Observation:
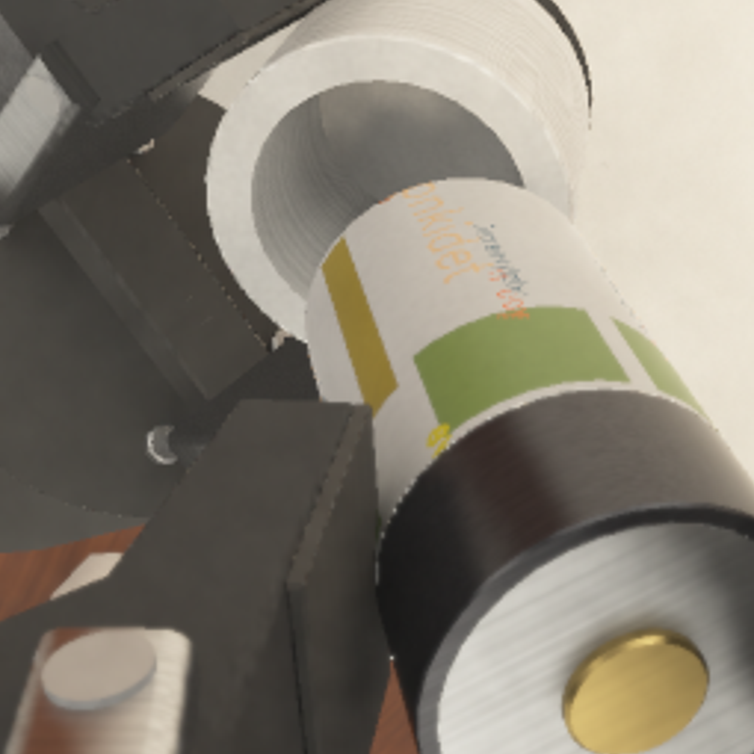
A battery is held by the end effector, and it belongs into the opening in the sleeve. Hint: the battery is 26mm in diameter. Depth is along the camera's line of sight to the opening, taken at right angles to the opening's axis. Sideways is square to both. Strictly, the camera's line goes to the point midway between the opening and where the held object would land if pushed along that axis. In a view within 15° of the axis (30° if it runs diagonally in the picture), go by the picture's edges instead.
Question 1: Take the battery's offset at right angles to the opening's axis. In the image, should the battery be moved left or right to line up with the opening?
Left
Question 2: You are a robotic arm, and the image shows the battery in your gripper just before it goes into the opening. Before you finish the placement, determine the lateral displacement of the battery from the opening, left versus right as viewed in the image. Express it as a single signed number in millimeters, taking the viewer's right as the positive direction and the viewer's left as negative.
+9 mm
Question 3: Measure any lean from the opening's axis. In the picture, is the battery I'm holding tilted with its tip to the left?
Yes
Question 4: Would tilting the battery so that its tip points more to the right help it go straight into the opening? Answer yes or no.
yes
